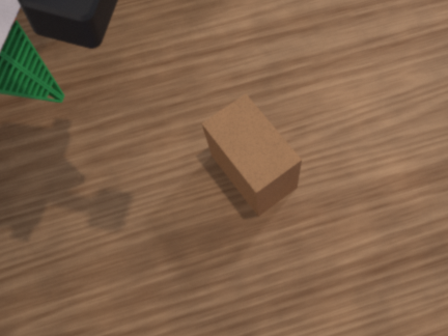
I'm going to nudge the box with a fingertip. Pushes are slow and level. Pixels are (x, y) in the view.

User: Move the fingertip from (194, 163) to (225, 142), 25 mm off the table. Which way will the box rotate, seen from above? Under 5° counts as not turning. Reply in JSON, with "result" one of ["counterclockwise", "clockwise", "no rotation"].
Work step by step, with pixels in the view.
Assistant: In the view, it goes mostly right.
The center of mass is at (252, 157). Projected to the push's height, it's at (253, 163).
The push's line passes above the center of mass.
Pushing right, above the center of mass, turns it clockwise.
Answer: {"result": "clockwise"}
